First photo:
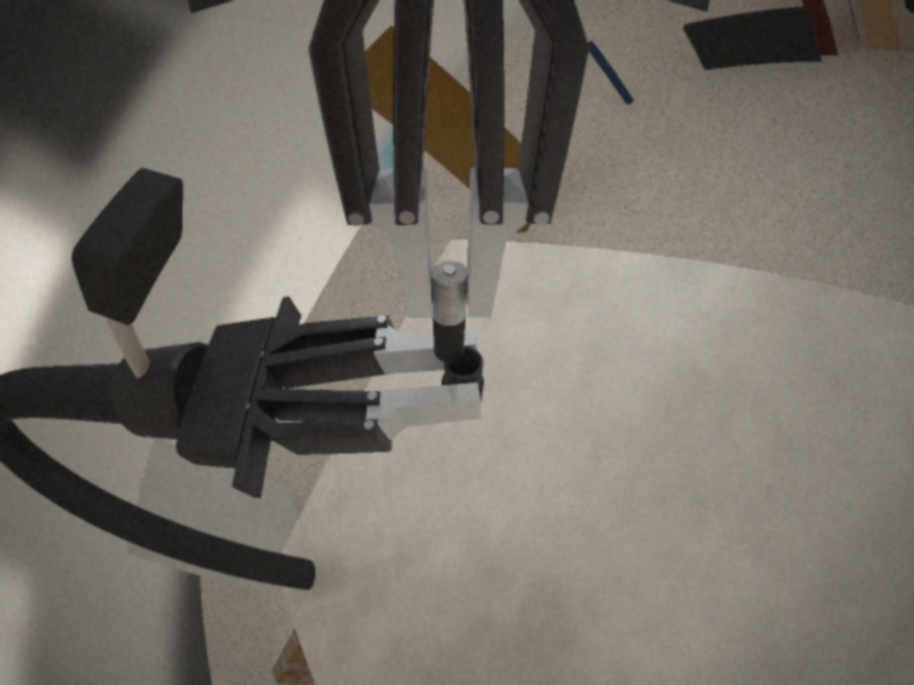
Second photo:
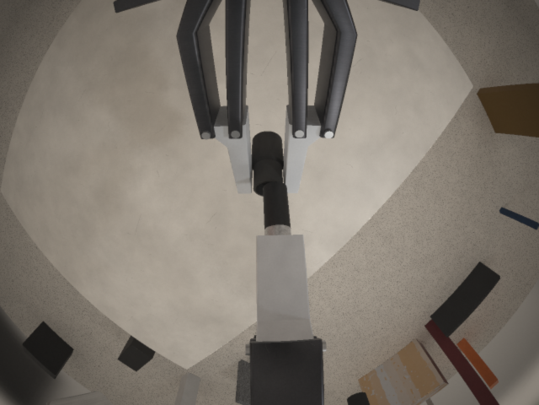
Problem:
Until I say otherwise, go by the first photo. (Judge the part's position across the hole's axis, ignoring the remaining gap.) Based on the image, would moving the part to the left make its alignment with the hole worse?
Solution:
Yes

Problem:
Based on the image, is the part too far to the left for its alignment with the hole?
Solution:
Yes

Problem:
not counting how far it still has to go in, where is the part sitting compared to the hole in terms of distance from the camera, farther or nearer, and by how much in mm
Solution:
farther, 3.6 mm

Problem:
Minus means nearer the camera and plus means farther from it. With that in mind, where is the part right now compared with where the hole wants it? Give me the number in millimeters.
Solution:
+3.6 mm

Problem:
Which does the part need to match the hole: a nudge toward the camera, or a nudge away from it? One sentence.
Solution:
It needs a nudge toward the camera.
